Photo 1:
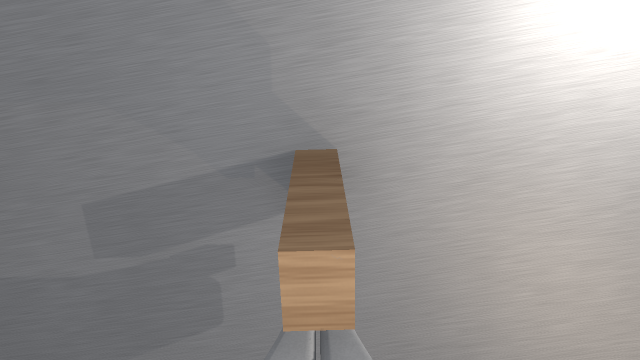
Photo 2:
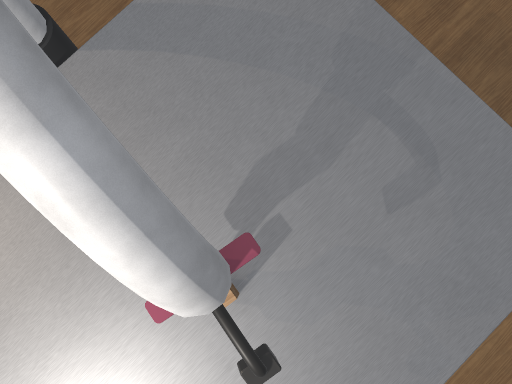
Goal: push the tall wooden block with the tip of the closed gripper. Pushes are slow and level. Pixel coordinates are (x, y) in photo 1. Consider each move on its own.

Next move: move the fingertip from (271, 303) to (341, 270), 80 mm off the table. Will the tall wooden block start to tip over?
Yes.

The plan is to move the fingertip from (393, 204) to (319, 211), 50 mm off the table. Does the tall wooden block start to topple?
Yes
